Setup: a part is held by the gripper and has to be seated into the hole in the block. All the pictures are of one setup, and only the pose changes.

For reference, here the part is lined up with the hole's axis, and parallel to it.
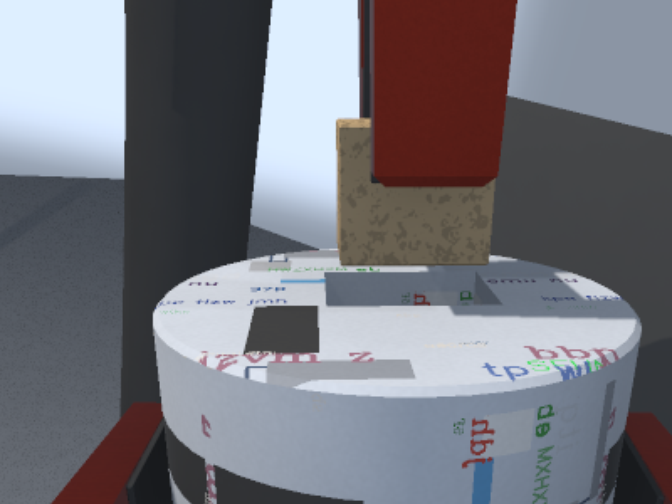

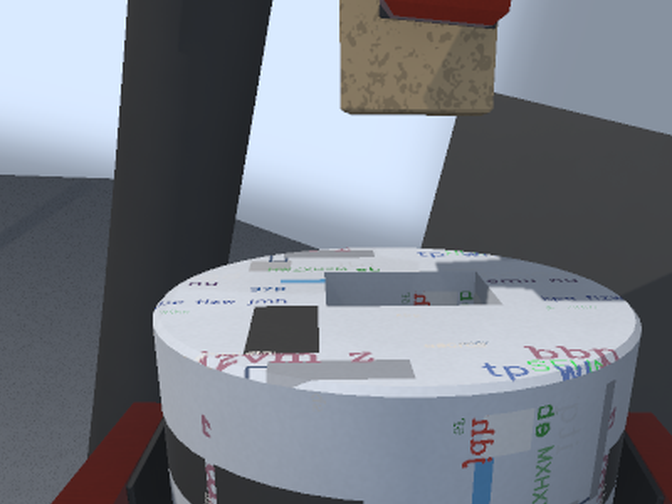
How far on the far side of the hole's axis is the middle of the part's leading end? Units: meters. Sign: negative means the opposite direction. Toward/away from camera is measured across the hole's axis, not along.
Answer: 0.0073

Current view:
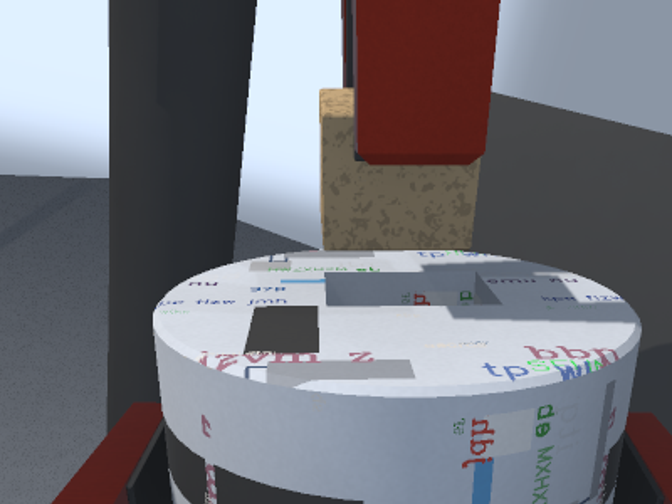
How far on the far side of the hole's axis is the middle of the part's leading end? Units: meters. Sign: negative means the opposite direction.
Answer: 0.0016

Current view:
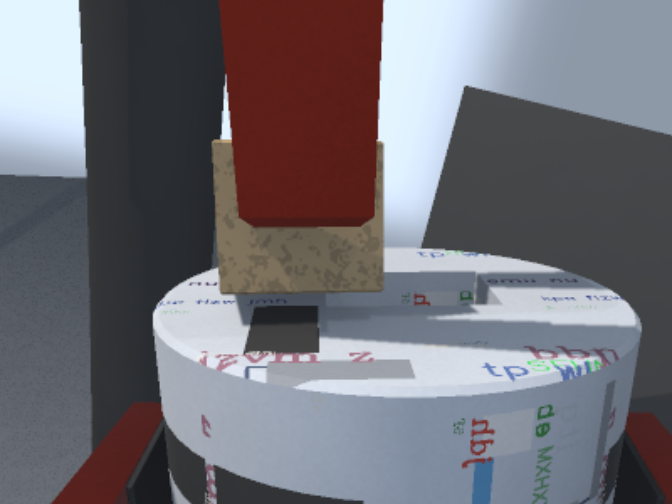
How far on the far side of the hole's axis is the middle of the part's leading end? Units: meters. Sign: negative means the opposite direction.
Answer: -0.0116

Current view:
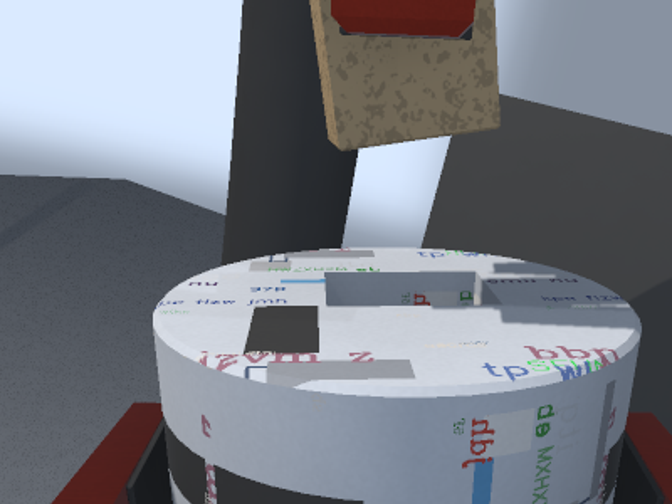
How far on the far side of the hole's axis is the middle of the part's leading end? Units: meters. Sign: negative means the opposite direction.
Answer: -0.0035

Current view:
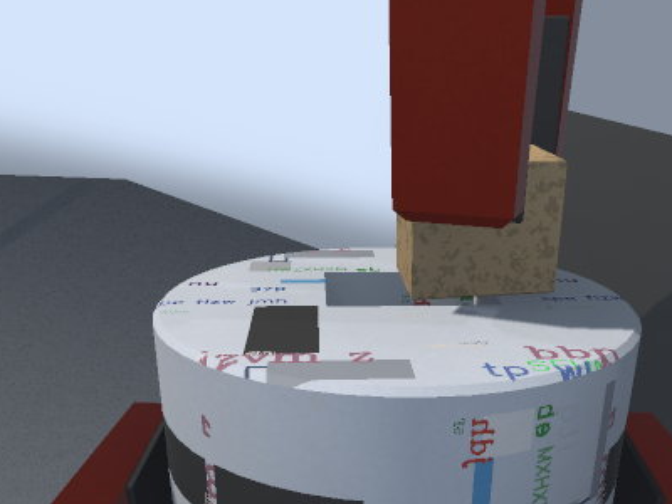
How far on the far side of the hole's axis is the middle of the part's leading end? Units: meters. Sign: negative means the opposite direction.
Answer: 0.0022
